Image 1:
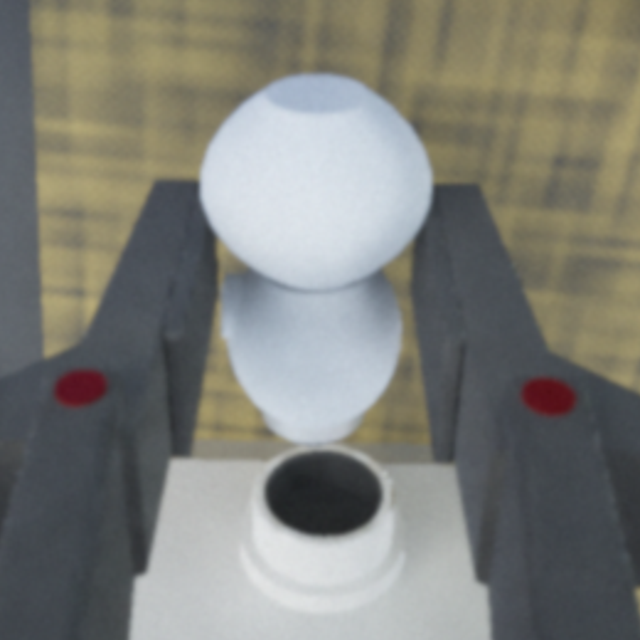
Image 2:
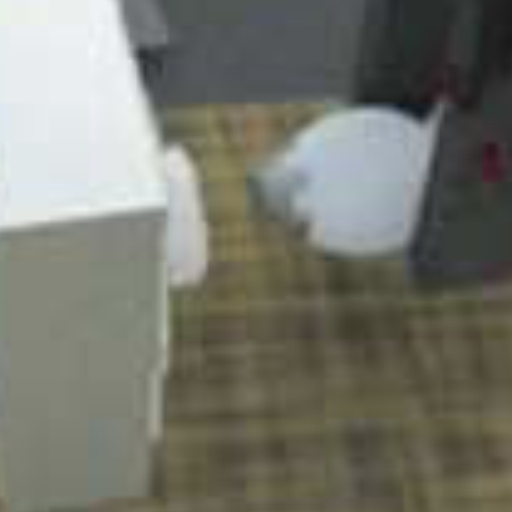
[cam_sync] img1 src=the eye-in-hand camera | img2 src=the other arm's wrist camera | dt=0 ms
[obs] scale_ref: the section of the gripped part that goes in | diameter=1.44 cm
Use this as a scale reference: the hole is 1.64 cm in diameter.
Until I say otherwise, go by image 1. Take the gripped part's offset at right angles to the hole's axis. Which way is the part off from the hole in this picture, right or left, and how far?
Left, 1.7 mm

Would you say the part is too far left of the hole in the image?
Yes

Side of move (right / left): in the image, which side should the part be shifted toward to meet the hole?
Right
